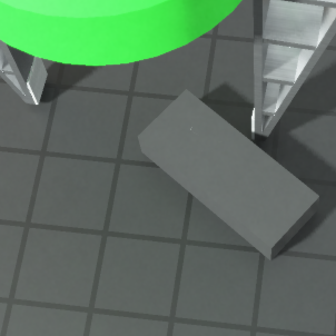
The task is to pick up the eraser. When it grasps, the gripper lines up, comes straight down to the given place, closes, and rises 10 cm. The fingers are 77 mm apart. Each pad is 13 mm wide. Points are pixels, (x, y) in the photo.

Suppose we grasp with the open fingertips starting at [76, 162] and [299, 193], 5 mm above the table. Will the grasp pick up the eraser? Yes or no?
No
